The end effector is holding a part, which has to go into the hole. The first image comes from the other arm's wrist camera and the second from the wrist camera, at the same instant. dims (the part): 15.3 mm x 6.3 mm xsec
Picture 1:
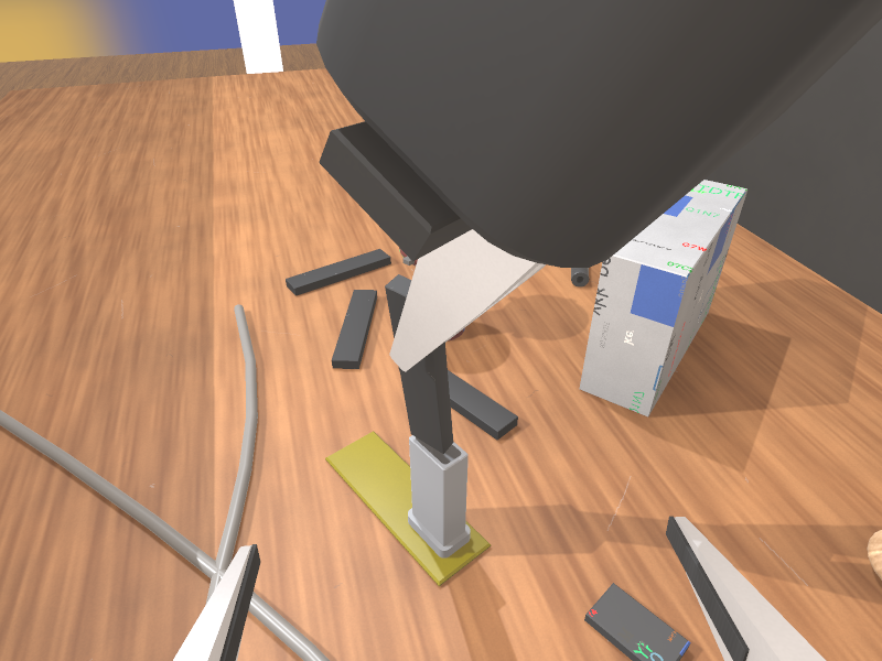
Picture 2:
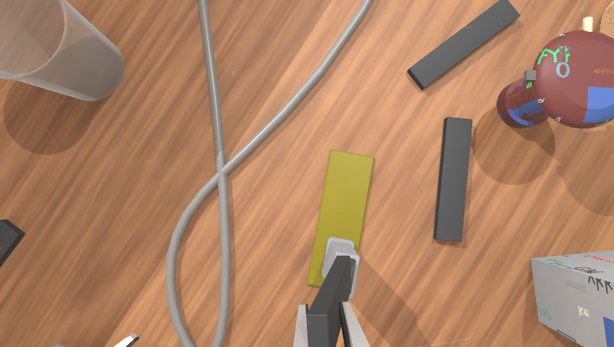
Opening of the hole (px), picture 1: (438, 445)
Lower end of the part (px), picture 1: (432, 438)
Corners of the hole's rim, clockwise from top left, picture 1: (413, 437), (432, 426), (463, 453), (444, 465)
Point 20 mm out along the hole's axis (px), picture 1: (437, 405)
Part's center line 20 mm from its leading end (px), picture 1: (427, 406)
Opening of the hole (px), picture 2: (344, 275)
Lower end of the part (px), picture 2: (344, 271)
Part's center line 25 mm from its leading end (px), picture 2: (338, 287)
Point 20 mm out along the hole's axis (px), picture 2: (348, 285)
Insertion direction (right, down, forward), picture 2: [0.01, 0.05, 1.00]
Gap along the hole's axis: 2.3 mm
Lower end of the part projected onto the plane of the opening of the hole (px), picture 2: (343, 270)
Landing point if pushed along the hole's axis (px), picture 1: (432, 442)
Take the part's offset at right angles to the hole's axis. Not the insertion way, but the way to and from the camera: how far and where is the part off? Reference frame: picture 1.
1.4 mm too far from the camera
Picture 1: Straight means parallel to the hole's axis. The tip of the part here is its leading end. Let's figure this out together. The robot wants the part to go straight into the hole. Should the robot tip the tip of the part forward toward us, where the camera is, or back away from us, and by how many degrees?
Forward toward us, 11 degrees.
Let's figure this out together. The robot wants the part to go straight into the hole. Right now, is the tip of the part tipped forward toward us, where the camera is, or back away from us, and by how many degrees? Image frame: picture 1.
Back away from us, 11 degrees.
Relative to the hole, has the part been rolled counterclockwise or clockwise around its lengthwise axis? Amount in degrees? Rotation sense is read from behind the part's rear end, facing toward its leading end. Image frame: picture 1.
13° counterclockwise
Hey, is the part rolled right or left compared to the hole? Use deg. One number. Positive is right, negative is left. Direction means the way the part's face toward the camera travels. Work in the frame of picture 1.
13
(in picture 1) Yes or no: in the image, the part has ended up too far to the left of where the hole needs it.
Yes
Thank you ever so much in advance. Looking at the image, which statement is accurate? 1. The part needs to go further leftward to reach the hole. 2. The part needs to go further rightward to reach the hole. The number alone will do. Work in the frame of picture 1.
2
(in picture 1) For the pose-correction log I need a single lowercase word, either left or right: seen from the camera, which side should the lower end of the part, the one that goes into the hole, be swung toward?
left
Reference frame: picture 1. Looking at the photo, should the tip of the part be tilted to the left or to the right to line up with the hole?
To the left.
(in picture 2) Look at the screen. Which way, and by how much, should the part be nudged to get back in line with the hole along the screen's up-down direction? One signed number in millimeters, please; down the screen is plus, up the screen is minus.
+2.6 mm
